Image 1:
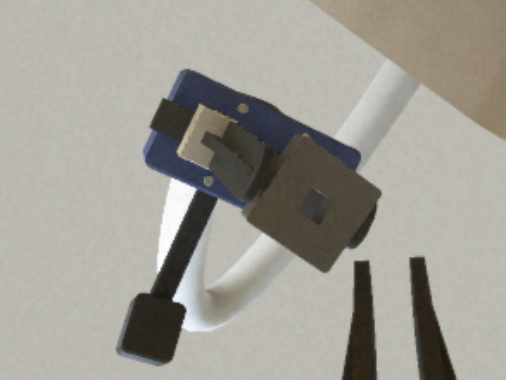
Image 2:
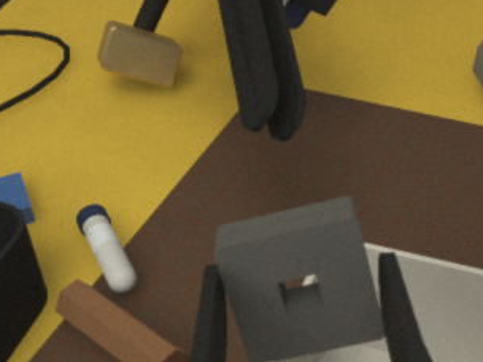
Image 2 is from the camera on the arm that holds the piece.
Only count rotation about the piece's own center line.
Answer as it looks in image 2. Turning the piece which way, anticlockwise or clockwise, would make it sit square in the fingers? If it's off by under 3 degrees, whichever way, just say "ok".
Clockwise
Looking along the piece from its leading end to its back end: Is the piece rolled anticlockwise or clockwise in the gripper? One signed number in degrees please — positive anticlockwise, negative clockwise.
-10
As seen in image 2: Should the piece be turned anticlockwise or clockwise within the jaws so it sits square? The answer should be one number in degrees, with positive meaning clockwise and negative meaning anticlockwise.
+10
